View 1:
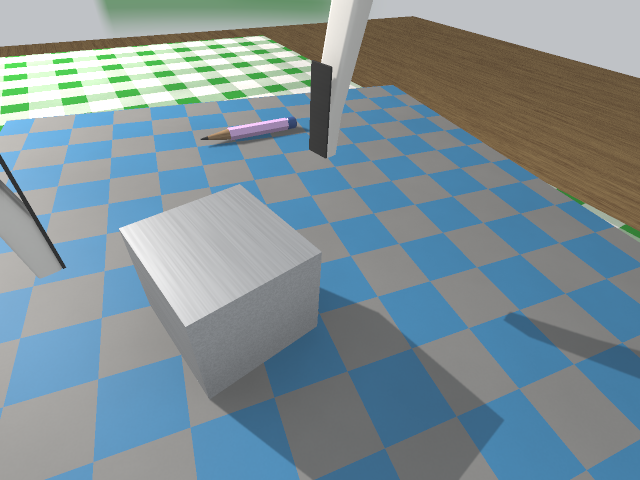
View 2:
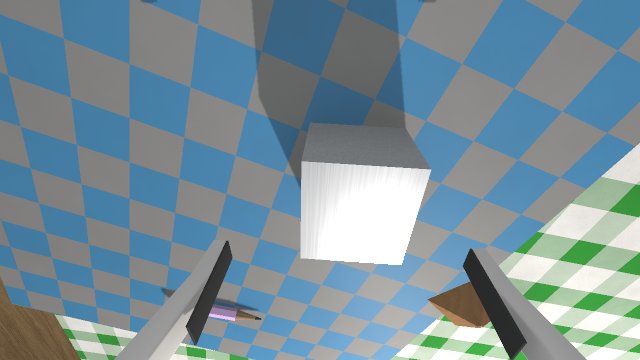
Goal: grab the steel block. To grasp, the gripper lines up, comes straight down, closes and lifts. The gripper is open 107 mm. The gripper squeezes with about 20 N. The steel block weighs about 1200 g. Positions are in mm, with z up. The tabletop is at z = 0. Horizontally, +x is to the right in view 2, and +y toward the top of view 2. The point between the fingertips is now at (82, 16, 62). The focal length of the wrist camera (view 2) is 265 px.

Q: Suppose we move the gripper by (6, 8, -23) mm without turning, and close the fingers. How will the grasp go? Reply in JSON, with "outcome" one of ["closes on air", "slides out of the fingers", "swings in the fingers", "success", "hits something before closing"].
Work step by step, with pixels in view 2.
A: Open fingertips: (255, 205) and (464, 211)
Their height above the table: 39 mm
Way in: clear.
The fingers overlap it by 9 mm from their tips.
Width at the pads: 55 mm
Once gripped, the pads press on it head-on.
Weight: about 1200 g
Center of mass: (354, 191), 0 mm horizontally from the middle of where it's gripped
The pads can hold that.
Answer: {"outcome": "success"}

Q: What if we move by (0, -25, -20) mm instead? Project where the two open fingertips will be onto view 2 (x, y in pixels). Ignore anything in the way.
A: (249, 254) and (438, 260)

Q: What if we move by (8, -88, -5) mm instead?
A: (268, 338) and (434, 345)
